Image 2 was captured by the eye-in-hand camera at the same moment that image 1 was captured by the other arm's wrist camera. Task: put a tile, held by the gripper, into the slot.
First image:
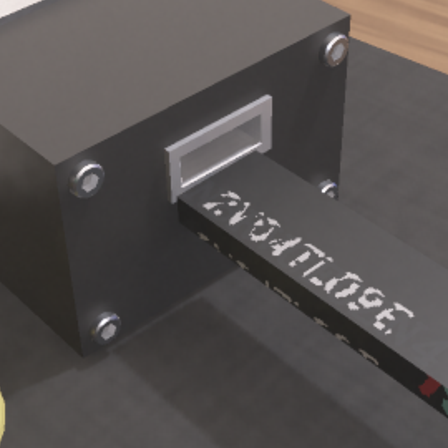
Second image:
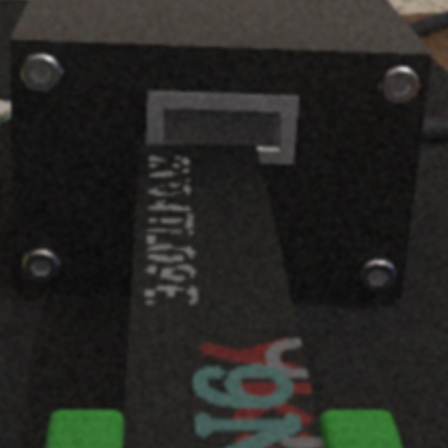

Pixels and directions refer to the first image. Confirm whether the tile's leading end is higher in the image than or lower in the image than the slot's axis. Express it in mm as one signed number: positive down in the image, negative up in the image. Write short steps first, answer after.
Tip at [217, 185], slot at [222, 150]
Gap along the axis ≈ 2.8 mm
Pushed straight in, it lands at [207, 178]
Its miss has a component of 32.2 px down in the image
Scale that way ≈ 5.12 px/mm
Offset = 32.2 / 5.12 = 6.3 mm
Answer: +6.3
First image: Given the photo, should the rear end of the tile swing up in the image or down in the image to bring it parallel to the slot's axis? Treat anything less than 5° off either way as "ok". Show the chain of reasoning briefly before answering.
Tip at [217, 185]
50 mm back along its center line: [415, 318]
If it were straight, that would be at [415, 318]
The difference has a component of 0.0 px up in the image
At about 5.99 px/mm, that's 0.0 / 5.99 = 0.0 mm
Its rear end leans asin(0.0 / 50) = 0° that way
Answer: ok
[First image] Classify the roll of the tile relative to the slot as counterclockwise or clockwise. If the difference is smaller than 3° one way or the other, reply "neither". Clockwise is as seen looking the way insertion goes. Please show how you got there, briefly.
Across its tip, its midline runs from [177, 209] to [255, 162]
Matched to the slot, that would run from [177, 207] to [255, 163]
So it's rolled about 2° counterclockwise
Answer: neither
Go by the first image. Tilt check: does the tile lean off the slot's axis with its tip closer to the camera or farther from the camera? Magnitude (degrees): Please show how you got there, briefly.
If it were straight, the tile would be seen about 53° from end-on
It's seen about 53° from end-on
Its rear end leans 53 - 53 = 0°
Answer: 0°
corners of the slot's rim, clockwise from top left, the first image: [181, 157], [261, 114], [261, 142], [182, 186]
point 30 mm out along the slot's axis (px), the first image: [334, 222]
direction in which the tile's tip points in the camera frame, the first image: [-0.63, -0.49, 0.60]
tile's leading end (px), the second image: [197, 160]
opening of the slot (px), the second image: [221, 129]
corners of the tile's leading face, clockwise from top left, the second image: [139, 143], [256, 144], [255, 177], [139, 177]
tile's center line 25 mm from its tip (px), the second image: [203, 228]
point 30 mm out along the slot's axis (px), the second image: [232, 206]
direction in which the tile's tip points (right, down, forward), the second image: [-0.02, -0.31, 0.95]
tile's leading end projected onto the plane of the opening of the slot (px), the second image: [197, 154]
